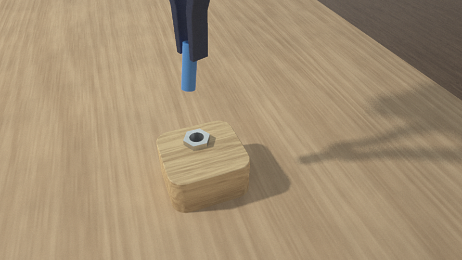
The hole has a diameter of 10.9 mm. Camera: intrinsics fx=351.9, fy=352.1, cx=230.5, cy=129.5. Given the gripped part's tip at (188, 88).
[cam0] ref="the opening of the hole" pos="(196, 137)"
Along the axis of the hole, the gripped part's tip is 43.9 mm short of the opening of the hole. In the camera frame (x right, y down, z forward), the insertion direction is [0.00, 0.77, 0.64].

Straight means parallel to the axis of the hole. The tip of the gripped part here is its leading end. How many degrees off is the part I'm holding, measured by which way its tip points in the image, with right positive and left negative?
-7°
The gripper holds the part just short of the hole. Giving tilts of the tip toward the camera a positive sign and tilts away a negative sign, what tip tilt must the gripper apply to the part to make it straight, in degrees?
-9°
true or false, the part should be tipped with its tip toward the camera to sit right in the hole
false
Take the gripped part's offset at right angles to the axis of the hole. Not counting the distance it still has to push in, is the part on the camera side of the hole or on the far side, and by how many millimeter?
On the camera side, 2 mm.
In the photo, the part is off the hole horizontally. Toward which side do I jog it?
The right side
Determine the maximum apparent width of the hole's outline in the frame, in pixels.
15
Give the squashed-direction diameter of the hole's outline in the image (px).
10
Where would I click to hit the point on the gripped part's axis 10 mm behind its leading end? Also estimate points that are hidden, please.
(189, 74)
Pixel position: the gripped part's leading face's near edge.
(188, 91)
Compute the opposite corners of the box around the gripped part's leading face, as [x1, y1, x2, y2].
[181, 85, 195, 91]
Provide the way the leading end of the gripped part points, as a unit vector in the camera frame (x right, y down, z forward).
[-0.10, 0.86, 0.50]
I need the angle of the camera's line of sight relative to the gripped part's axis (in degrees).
66
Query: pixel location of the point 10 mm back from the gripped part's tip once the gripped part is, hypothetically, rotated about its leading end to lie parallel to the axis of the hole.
(187, 75)
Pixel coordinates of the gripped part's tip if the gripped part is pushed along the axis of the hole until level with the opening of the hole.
(192, 139)
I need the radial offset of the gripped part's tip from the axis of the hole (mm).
3
